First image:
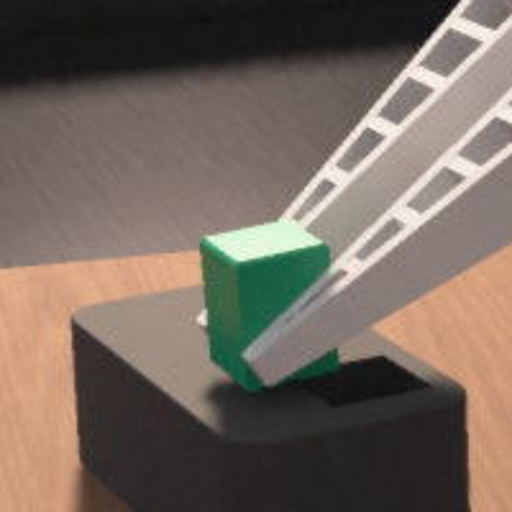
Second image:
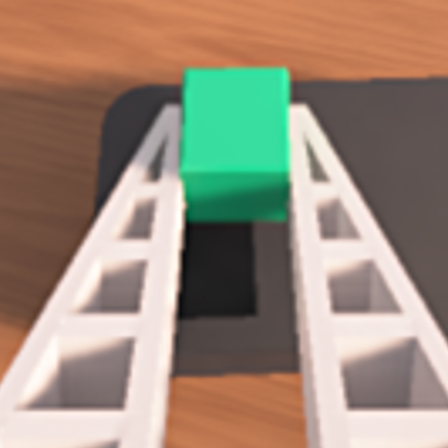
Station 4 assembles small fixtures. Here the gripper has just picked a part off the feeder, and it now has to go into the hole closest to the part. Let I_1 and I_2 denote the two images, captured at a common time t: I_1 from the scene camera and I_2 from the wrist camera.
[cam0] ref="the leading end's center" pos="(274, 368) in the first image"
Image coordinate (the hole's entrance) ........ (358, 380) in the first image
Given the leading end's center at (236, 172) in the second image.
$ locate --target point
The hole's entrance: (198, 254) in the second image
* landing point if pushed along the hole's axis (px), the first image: (275, 382)
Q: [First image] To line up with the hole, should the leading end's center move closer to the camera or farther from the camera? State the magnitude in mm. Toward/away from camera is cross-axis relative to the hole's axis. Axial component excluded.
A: closer, 1.1 mm
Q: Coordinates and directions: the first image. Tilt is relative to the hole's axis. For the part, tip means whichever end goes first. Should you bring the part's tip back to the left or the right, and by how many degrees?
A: The left, 2°
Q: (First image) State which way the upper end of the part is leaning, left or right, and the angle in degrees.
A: Left, 2 degrees
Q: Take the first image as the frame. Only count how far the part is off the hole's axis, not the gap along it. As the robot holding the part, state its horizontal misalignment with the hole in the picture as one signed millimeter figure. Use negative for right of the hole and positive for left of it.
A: +16.1 mm
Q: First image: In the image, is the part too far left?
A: Yes
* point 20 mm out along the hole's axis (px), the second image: (194, 224)
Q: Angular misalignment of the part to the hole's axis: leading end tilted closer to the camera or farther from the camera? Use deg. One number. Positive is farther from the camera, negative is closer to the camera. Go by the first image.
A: 1
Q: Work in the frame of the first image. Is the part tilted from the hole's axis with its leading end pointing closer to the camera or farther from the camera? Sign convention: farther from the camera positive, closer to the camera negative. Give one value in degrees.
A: 1
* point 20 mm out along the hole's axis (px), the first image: (354, 281)
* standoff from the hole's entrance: 2.9 mm
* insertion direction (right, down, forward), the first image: [0.04, 0.98, 0.18]
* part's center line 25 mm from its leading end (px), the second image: (234, 118)
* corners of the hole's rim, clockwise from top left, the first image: (283, 374), (383, 354), (434, 386), (331, 408)
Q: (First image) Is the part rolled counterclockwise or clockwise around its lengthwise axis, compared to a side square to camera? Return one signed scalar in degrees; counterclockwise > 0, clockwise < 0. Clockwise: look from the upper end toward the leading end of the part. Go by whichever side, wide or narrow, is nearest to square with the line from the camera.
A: 21
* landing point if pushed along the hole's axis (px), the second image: (236, 177)
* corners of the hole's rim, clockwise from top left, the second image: (144, 196), (253, 193), (258, 317), (138, 321)
